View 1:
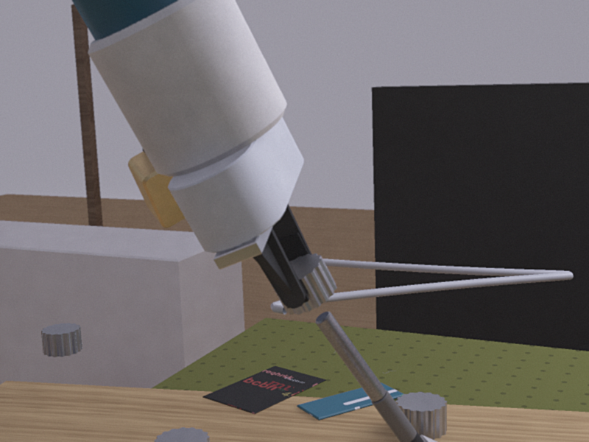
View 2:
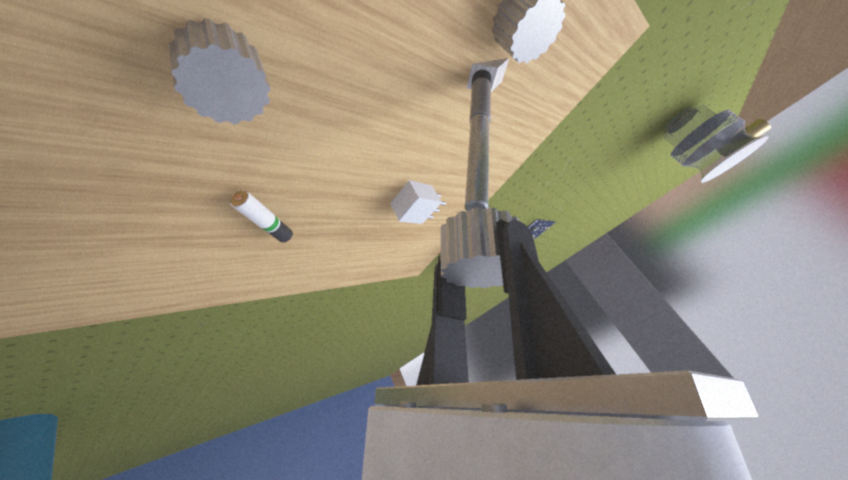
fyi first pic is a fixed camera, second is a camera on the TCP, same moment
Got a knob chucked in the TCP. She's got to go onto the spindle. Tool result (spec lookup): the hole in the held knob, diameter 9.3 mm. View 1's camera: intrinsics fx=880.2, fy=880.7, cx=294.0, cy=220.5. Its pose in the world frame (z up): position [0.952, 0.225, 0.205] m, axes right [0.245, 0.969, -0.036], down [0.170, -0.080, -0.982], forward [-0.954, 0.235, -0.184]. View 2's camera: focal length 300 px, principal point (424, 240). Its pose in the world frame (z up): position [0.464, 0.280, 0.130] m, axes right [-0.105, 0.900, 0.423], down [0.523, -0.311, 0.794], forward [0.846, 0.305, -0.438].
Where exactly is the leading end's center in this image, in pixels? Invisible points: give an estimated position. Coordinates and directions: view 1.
(311, 297)
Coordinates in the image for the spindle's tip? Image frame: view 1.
(322, 316)
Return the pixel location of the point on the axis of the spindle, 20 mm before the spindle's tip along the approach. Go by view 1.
(299, 285)
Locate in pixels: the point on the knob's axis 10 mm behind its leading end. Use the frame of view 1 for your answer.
(301, 281)
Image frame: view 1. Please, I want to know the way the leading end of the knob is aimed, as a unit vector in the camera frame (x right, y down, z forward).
[0.45, 0.84, 0.32]
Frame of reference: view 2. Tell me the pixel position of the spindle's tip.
(476, 209)
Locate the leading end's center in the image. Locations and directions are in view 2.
(479, 229)
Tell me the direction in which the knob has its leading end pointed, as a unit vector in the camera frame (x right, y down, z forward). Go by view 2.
[0.02, -0.88, 0.48]
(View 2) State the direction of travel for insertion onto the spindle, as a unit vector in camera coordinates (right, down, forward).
[0.13, -0.84, 0.53]
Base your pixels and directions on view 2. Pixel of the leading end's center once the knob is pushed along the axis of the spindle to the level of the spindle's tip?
(480, 206)
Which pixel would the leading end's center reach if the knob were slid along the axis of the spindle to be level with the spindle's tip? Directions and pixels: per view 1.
(322, 314)
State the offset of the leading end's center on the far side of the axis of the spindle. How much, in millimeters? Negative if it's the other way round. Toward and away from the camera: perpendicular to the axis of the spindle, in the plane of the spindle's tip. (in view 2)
-1.6
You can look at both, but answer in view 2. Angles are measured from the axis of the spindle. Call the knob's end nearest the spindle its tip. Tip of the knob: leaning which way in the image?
Left
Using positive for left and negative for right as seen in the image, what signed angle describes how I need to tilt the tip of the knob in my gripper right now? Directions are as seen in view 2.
-5°
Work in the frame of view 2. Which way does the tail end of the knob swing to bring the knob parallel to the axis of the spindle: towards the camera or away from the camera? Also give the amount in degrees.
5° towards
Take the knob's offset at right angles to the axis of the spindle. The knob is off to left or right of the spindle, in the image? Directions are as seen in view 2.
Right
